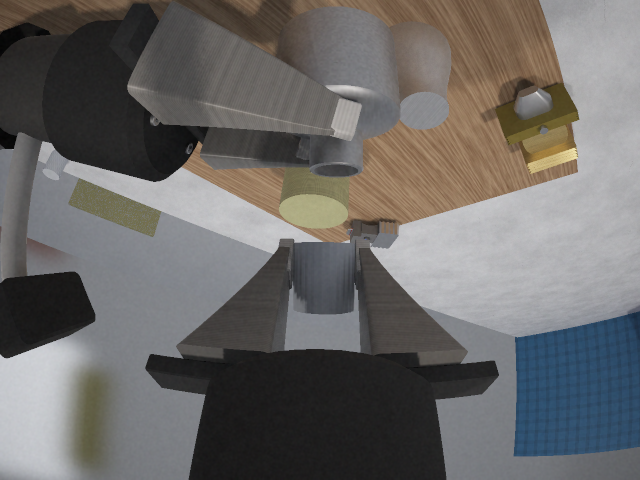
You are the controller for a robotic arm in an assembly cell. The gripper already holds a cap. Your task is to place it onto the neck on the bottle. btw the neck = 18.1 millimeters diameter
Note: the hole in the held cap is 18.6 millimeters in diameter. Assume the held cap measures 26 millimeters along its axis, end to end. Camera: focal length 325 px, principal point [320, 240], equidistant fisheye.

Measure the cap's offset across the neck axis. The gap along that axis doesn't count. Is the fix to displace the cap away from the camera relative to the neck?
No
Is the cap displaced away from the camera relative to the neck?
Yes
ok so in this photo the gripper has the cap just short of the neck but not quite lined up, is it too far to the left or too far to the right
too far to the left
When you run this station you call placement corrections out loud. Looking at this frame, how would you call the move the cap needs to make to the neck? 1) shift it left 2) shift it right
2
